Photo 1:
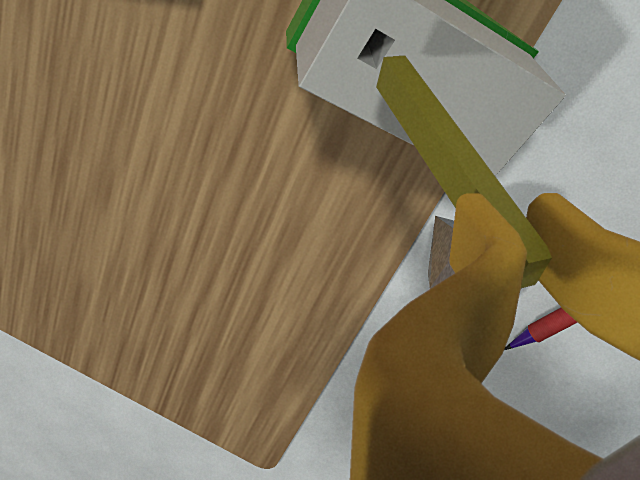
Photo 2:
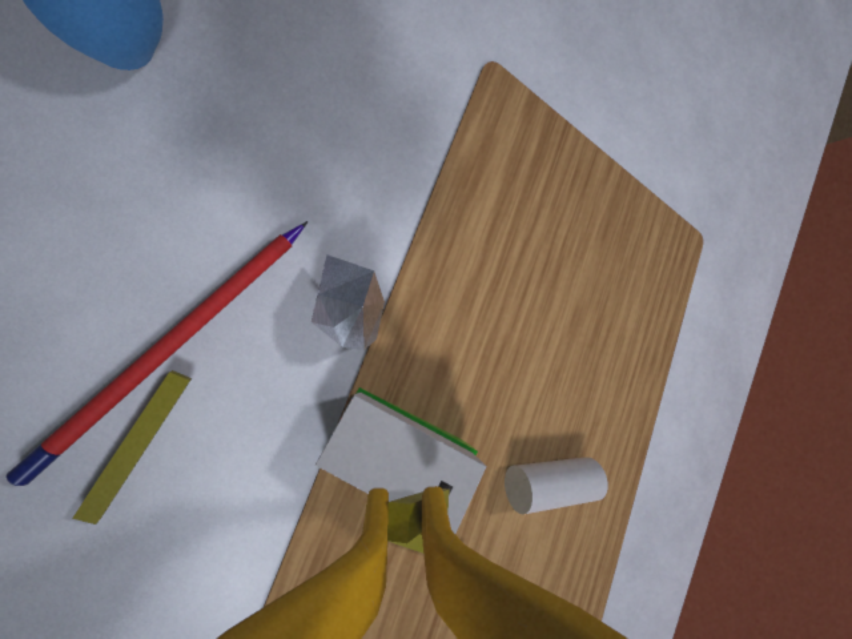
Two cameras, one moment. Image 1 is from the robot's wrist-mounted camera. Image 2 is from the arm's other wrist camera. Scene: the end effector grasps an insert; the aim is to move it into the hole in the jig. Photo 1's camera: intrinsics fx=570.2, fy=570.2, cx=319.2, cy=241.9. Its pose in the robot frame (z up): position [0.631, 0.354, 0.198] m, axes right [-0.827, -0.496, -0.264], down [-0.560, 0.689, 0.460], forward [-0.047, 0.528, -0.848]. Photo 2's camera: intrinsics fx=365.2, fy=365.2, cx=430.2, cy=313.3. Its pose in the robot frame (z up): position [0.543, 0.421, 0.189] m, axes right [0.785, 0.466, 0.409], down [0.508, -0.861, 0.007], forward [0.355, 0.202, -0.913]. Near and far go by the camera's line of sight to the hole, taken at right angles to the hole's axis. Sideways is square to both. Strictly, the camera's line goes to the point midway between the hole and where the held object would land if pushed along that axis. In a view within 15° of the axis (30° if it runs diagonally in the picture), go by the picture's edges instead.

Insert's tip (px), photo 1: (390, 71)
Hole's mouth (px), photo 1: (376, 49)
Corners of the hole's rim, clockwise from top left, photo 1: (375, 28), (395, 40), (376, 69), (357, 58)
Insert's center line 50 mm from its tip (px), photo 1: (499, 228)
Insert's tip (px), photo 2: (441, 500)
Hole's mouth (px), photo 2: (442, 493)
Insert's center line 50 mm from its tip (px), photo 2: (409, 516)
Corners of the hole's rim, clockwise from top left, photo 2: (441, 480), (453, 486), (444, 506), (431, 499)
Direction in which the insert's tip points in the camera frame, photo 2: [0.20, 0.38, 0.91]
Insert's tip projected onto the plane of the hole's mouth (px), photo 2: (438, 491)
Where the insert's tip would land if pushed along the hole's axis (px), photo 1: (383, 52)
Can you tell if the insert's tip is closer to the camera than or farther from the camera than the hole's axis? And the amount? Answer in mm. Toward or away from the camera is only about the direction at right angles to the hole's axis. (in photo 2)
Closer, 1.5 mm
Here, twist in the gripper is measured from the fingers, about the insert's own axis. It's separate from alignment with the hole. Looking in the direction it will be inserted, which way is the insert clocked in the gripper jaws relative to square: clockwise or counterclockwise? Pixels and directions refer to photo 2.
Clockwise
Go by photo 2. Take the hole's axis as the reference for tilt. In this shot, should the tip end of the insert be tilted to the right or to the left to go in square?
It should be tilted to the left.
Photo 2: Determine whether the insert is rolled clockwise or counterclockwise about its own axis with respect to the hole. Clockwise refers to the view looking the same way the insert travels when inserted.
Counterclockwise
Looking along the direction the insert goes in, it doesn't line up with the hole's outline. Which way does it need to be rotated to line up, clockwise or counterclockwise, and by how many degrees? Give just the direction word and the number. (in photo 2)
clockwise 24
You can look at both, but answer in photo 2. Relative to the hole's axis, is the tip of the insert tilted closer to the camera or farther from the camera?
Farther
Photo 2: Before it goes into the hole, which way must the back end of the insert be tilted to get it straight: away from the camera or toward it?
The back end must be tilted 18° away from the camera.
